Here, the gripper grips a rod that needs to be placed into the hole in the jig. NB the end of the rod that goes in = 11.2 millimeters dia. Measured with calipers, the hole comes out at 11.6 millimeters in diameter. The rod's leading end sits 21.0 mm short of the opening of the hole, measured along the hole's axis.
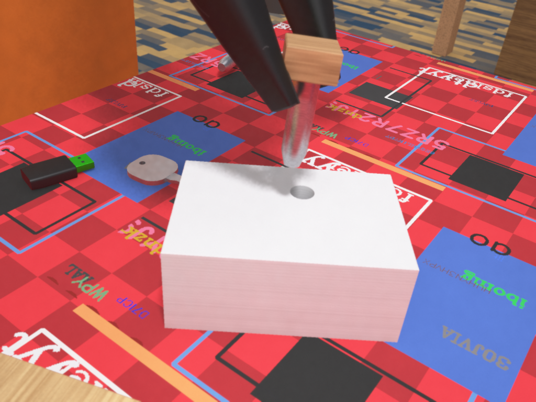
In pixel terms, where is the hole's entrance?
(302, 192)
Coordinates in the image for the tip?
(291, 164)
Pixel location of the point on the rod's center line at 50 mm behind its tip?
(312, 48)
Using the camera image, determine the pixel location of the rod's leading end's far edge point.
(292, 160)
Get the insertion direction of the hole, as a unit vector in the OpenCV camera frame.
[-0.07, 0.81, 0.58]
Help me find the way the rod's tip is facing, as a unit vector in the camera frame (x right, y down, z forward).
[-0.14, 0.86, 0.49]
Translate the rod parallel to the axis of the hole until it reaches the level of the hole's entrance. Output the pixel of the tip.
(287, 203)
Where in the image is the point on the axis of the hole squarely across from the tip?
(307, 153)
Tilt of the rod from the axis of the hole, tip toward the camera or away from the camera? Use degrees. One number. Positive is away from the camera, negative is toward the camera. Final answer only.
-6.0
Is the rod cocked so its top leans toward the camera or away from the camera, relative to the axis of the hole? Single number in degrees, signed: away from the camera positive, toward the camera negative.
6.0
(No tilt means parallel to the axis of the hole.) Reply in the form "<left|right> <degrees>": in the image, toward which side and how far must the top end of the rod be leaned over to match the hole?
left 3.5
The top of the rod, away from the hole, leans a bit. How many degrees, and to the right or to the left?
3.5° to the right
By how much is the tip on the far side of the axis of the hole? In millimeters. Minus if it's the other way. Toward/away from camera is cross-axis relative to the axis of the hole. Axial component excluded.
-11
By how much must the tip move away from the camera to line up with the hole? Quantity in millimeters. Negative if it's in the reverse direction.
11
